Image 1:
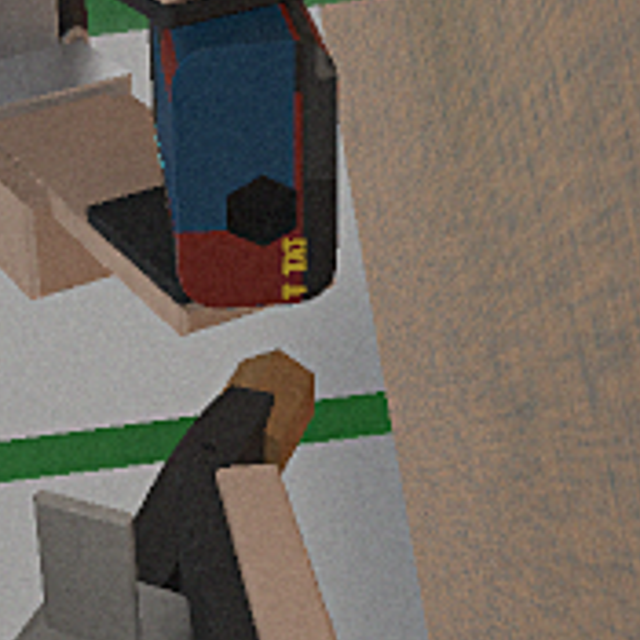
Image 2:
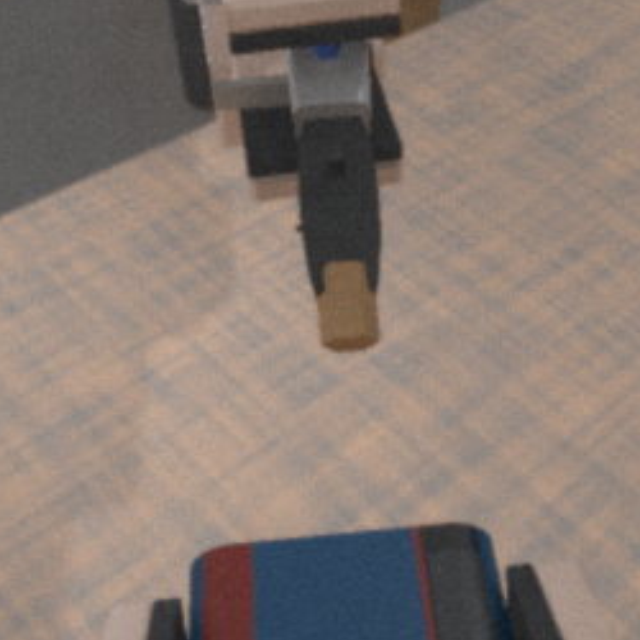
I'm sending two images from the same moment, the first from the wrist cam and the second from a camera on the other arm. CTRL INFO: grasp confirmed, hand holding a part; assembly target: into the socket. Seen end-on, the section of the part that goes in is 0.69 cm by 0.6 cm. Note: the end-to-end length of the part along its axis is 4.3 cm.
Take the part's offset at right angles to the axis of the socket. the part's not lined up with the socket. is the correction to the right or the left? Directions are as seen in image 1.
to the right

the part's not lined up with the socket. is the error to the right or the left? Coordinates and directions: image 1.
to the left

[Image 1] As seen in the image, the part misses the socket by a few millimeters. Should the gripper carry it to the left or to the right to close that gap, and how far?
To the right, 2.5 mm

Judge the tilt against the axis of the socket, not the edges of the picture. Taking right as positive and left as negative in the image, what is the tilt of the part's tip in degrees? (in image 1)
26°

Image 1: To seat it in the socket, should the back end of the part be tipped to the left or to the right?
right
